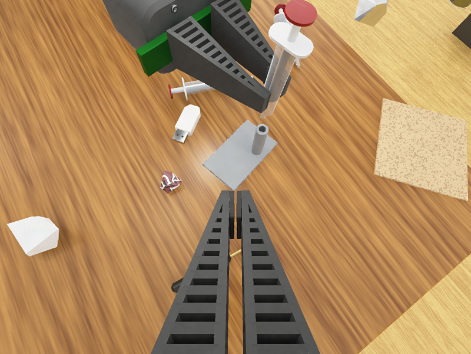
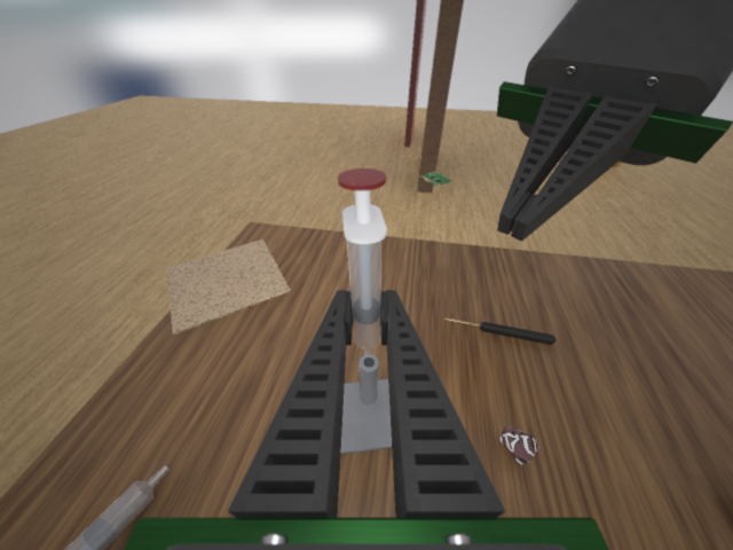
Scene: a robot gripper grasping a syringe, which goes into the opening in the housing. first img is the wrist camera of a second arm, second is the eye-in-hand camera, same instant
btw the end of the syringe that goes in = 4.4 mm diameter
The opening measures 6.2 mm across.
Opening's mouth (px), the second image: (369, 362)
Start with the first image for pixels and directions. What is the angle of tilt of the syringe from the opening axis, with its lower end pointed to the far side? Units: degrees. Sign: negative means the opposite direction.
0
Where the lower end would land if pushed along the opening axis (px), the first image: (260, 126)
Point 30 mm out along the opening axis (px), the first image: (268, 108)
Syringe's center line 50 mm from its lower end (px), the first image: (278, 73)
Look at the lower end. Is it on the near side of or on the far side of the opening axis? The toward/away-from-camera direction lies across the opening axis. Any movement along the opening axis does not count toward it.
Far side
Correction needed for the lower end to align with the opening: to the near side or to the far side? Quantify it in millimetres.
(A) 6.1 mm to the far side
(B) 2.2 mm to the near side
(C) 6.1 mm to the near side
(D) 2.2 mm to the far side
B
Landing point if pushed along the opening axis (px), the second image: (367, 367)
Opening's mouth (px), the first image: (262, 129)
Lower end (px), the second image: (368, 353)
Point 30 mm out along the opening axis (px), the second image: (369, 328)
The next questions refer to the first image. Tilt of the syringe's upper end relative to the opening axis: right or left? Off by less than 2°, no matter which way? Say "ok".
Right
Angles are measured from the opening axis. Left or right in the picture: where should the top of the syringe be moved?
Left
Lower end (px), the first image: (262, 117)
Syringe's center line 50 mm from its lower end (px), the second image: (365, 277)
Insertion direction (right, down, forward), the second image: [0.00, 0.74, 0.67]
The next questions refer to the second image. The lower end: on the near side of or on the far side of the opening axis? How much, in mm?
Near side, 3.2 mm
